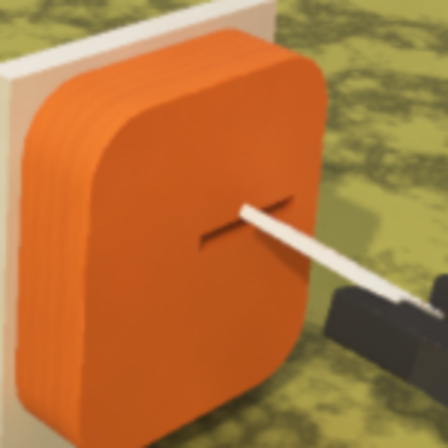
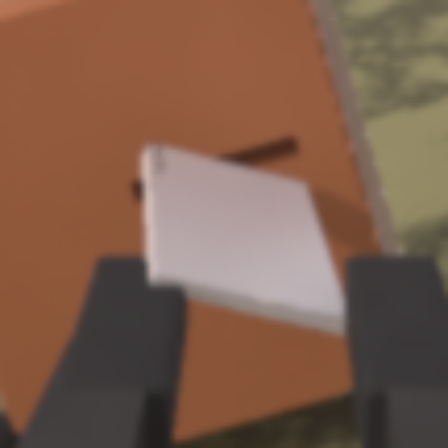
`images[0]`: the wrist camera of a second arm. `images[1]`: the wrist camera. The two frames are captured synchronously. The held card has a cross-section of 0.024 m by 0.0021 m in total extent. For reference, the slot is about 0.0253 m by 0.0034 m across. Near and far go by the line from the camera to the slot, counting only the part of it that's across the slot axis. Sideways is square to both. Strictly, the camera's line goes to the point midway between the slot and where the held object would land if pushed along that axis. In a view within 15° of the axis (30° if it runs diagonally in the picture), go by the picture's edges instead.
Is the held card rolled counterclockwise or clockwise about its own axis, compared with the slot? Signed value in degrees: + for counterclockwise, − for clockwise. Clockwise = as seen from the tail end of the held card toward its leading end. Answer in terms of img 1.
-34
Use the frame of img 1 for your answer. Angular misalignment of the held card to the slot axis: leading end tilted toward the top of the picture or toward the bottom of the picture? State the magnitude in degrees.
up, 2°
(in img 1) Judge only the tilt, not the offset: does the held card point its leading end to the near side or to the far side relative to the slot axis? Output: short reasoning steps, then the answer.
If it were straight, the held card would be seen about 56° from end-on
It's seen about 65° from end-on
Its tail end leans 65 - 56 = 9° to the far side, so its leading end points to the near side
Answer: near side
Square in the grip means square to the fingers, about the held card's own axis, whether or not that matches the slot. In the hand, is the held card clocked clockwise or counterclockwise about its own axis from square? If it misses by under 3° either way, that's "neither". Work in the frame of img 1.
clockwise
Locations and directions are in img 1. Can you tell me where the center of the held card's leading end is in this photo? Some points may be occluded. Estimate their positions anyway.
(268, 222)
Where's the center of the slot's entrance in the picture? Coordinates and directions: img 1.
(248, 222)
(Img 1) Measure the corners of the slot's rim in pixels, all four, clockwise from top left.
(199, 235), (295, 194), (293, 210), (198, 252)
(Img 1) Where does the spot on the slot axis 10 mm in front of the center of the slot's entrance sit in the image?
(290, 244)
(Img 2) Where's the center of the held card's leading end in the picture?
(224, 169)
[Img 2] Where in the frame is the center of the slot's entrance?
(215, 169)
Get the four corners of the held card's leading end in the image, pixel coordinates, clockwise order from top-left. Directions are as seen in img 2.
(147, 141), (304, 182), (300, 196), (142, 155)
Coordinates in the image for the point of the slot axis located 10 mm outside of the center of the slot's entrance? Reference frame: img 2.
(212, 198)
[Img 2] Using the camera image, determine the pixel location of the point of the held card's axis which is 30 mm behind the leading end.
(249, 294)
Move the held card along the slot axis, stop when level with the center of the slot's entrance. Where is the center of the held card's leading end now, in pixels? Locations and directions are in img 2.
(225, 160)
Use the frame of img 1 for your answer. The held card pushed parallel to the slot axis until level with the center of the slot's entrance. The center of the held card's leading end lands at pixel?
(255, 215)
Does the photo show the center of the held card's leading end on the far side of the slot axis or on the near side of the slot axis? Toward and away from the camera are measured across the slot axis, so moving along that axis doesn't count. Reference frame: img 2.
near side
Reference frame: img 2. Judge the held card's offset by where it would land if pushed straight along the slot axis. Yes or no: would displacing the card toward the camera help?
No
